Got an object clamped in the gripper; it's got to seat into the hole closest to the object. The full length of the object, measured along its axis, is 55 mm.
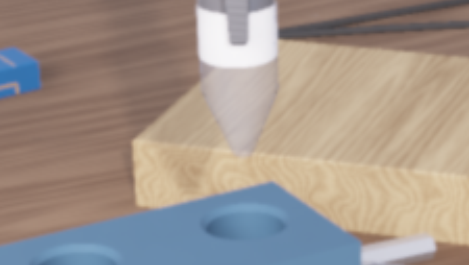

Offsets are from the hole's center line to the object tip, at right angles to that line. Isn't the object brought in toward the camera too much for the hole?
No
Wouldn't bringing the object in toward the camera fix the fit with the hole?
Yes
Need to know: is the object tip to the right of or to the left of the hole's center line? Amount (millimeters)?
Right, 0.3 mm
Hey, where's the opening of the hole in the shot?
(245,221)
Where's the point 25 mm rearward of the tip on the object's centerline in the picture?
(239,62)
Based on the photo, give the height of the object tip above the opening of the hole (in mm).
16.1 mm
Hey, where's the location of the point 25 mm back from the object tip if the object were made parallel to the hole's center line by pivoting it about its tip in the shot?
(239,62)
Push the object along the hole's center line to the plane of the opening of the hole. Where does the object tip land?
(245,210)
